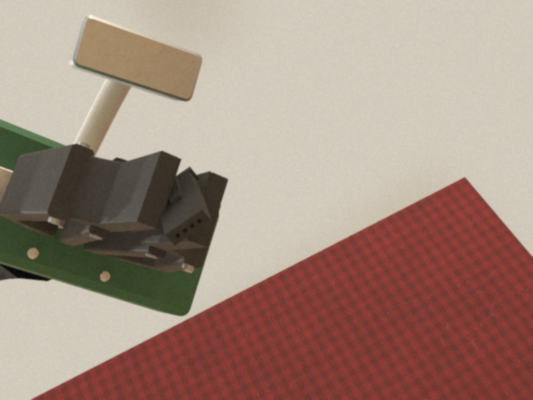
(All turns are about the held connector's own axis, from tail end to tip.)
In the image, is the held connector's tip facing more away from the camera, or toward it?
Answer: Toward
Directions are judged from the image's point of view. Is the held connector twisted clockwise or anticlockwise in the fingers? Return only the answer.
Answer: Clockwise
